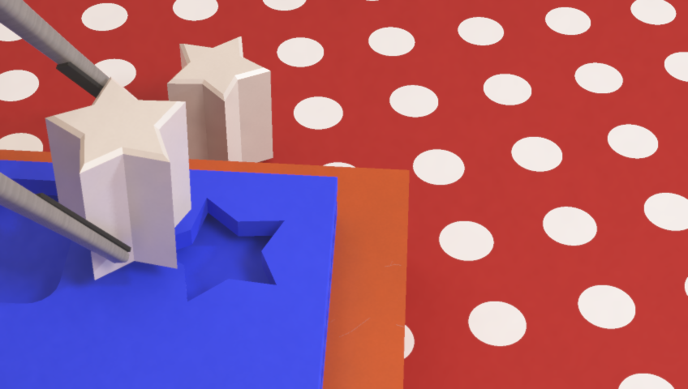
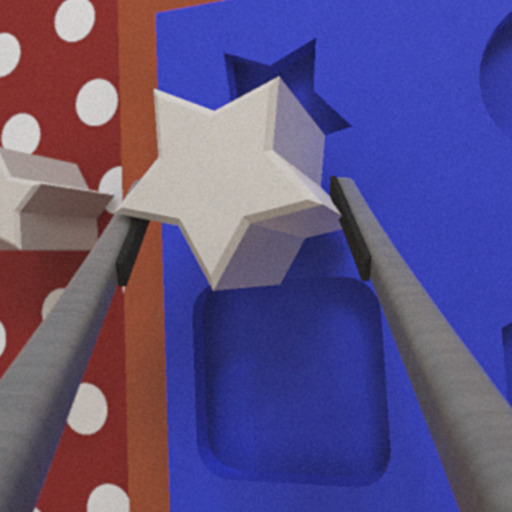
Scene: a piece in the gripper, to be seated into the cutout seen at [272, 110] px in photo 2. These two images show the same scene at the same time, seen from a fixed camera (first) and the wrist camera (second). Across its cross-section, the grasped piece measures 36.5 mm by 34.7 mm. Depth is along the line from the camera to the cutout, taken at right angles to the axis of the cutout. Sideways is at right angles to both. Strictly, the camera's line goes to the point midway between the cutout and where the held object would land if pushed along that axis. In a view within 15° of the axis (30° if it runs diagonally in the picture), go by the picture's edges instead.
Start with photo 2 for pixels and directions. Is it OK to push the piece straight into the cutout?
No. Tilt the piece's rear end 2.9° down in the image, pivoting on its leading end. Move the piece 19 mm up in the image and 16 mm away from the camera. Then slide it straight in.
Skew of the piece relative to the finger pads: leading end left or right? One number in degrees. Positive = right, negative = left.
+18.2
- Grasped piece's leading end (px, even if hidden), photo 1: (130, 235)
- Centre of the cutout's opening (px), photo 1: (220, 248)
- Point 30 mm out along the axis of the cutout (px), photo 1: (214, 173)
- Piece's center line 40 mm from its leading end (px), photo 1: (119, 134)
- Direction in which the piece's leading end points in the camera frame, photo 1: [-0.05, 0.68, 0.73]
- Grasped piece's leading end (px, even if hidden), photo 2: (280, 203)
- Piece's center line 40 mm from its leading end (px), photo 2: (221, 176)
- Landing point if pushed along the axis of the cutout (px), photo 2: (288, 205)
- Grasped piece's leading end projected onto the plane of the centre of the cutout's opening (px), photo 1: (132, 252)
